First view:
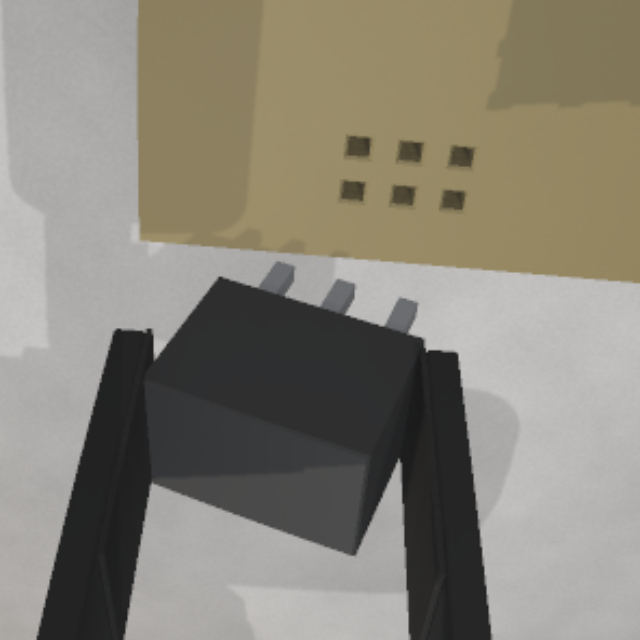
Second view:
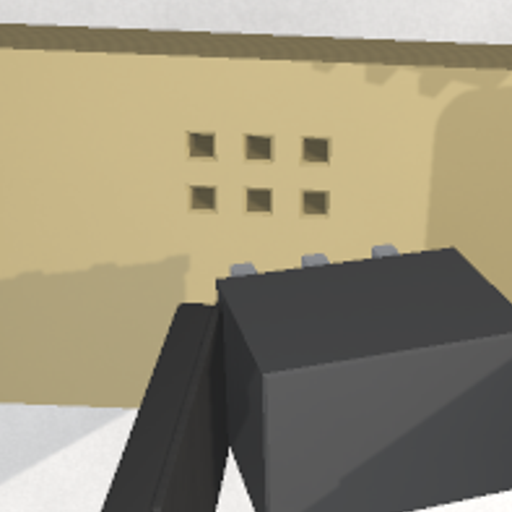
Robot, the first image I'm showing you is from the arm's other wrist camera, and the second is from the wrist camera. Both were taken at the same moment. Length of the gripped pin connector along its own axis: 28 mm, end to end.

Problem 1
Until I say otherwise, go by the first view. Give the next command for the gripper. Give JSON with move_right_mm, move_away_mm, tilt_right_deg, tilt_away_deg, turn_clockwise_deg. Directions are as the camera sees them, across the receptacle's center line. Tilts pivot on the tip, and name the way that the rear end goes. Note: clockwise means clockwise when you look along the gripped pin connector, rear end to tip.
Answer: {"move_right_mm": 9.8, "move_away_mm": 1.8, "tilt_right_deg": 20, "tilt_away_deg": 2, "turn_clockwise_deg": 1}
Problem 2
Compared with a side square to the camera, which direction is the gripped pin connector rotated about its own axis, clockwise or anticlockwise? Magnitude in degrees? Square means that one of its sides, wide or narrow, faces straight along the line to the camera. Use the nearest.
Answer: 18 deg anticlockwise
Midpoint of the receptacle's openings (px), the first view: (407, 175)
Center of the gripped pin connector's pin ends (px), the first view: (343, 313)
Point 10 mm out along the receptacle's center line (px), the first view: (411, 211)
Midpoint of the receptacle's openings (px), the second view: (258, 175)
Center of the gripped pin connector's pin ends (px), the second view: (312, 297)
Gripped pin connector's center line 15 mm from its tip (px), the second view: (355, 363)
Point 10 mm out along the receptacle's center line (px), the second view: (249, 203)
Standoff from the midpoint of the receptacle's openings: 34.8 mm
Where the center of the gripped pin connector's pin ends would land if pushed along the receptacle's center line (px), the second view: (328, 179)
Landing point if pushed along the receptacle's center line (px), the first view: (343, 168)
